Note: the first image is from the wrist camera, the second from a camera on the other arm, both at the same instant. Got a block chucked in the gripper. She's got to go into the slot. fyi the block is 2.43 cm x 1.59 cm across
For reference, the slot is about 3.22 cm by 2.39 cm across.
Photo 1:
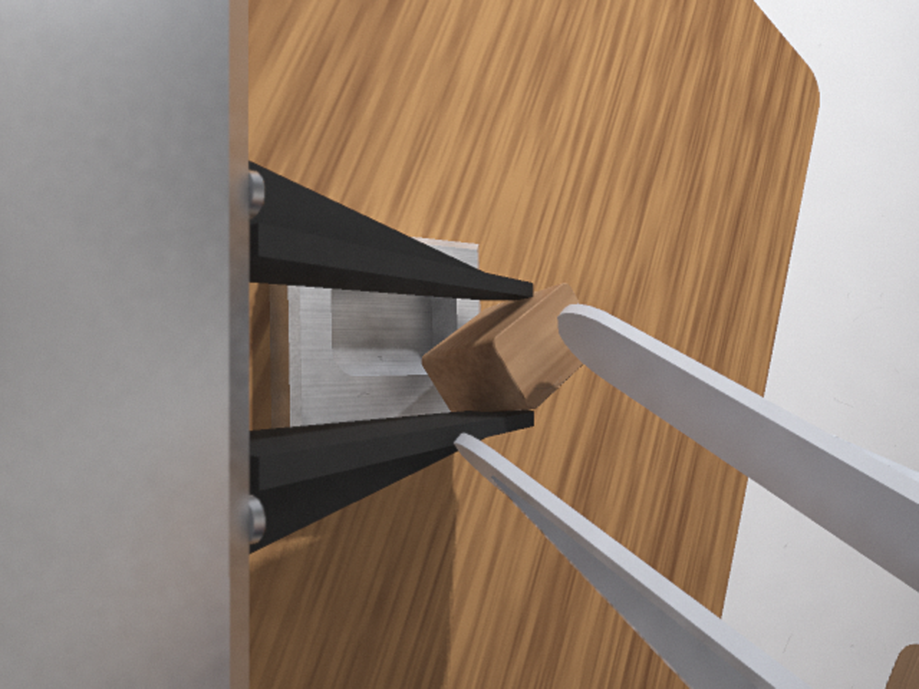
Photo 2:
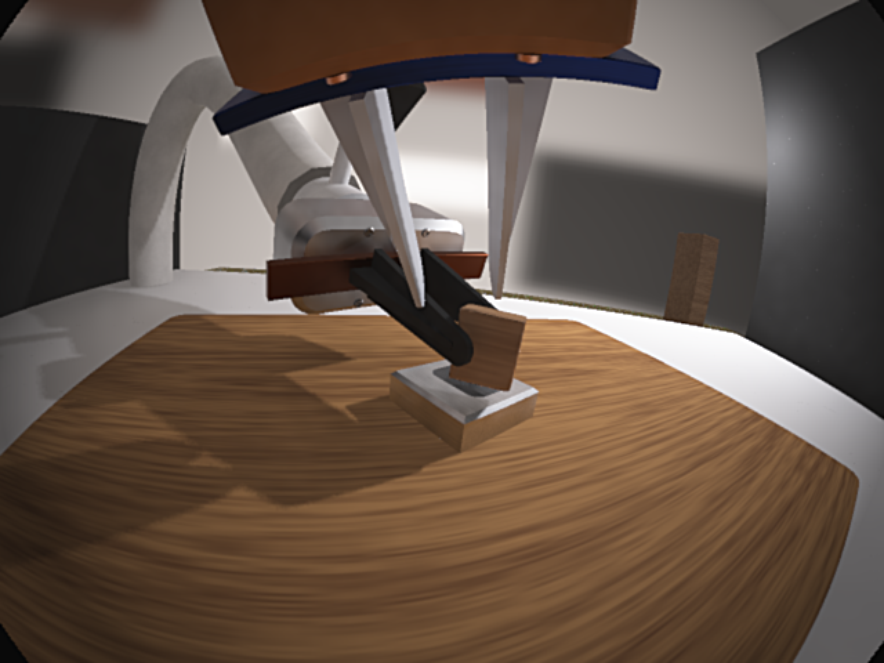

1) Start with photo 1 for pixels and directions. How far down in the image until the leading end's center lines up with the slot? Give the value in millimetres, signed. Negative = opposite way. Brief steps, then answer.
Leading end at (472, 360), slot at (398, 323)
Gap along the axis ≈ 8.2 mm
Pushed straight in, it lands at (453, 361)
Its miss has a component of 45.6 px down in the image
Scale that way ≈ 4.25 px/mm
Offset = 45.6 / 4.25 = 10.7 mm
So: -10.7
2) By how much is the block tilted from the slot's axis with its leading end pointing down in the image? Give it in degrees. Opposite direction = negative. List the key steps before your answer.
Leading end at (472, 360)
20 mm back along its center line: (527, 348)
If it were straight, that would be at (528, 356)
The difference has a component of 7.7 px up in the image
At about 4.9 px/mm, that's 7.7 / 4.9 = 1.6 mm
Its back end leans asin(1.6 / 20) = 5° that way, so its leading end points down in the image
So: 5
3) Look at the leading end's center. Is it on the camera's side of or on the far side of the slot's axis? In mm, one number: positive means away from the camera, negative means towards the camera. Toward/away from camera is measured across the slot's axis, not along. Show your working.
Photo 1: leading end at (472, 360), slot at (398, 323)
Photo 2: leading end at (481, 378), slot at (469, 378)
Let g be the gap along the axis, d the offset away from photo 1's camera, and s the offset downward in photo 1
s ≈ 10.7 mm
In photo 1 it looks 15.1 mm out along the axis: 0.47 g + 0.88 d - 0.07 s = 15.1
In photo 2 it looks 0.7 mm out along the axis: 0.91 g - 0.24 d - 0.34 s = 0.7
Solving: g = 8.3 mm, d = 13.6 mm
So: 13.6
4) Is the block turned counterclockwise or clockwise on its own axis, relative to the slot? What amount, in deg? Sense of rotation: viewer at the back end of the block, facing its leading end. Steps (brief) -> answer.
Across its leading end, its midline runs from (455, 331) to (490, 389)
Matched to the slot, that would run from (470, 326) to (475, 395)
So it's rolled about 32° counterclockwise
So: 32° counterclockwise
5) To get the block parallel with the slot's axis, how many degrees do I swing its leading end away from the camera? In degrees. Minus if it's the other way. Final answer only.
1
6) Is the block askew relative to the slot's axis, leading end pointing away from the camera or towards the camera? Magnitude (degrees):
1° towards
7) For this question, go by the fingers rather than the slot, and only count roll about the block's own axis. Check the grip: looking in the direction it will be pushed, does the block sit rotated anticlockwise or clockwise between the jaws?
It sits rotated anticlockwise between the jaws.
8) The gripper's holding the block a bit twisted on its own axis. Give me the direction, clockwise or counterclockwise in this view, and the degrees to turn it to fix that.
Clockwise, 32°
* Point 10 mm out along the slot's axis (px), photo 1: (419, 318)
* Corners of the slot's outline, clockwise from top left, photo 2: (427, 371), (464, 361), (513, 386), (476, 399)
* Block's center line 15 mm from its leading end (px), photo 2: (489, 342)
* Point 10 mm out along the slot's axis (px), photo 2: (472, 358)
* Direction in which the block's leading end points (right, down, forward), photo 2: [-0.16, 0.96, 0.24]
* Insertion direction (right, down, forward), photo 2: [-0.10, 0.95, 0.29]
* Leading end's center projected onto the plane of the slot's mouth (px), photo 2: (479, 396)
